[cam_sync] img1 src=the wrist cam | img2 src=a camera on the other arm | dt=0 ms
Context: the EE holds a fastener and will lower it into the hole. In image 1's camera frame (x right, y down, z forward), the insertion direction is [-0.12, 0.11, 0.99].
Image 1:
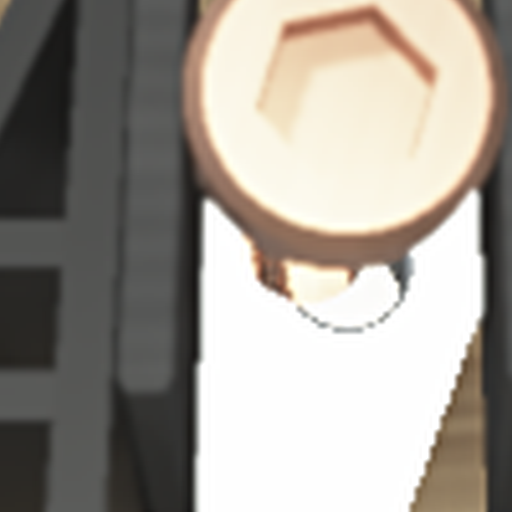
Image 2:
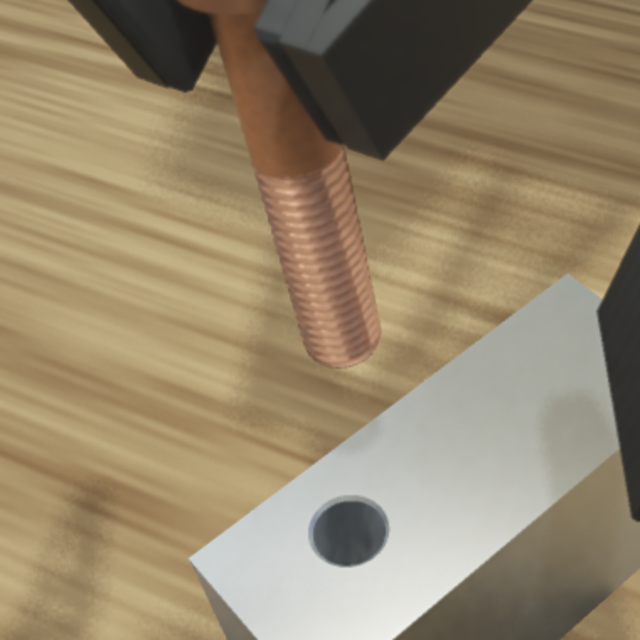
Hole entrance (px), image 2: (348, 530)
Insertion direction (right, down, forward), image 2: [0.08, 0.58, 0.81]
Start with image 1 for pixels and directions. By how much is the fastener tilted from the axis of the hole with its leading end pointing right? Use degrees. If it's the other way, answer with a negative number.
-2.9
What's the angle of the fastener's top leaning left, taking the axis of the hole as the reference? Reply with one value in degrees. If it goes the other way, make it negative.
-2.9
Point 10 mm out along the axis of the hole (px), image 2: (339, 490)
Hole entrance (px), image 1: (347, 266)
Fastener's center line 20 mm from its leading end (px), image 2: (307, 191)
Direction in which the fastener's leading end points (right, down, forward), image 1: [-0.17, 0.11, 0.98]
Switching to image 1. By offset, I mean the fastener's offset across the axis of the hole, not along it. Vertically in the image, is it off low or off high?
Low
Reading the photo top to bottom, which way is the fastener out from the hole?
Toward the bottom
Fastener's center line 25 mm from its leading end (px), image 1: (321, 181)
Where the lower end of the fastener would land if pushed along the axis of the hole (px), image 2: (376, 524)
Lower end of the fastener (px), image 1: (304, 239)
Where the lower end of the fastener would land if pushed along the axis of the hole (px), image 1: (312, 296)
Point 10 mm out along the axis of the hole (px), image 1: (348, 252)
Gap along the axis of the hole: 38.1 mm
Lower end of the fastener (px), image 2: (342, 338)
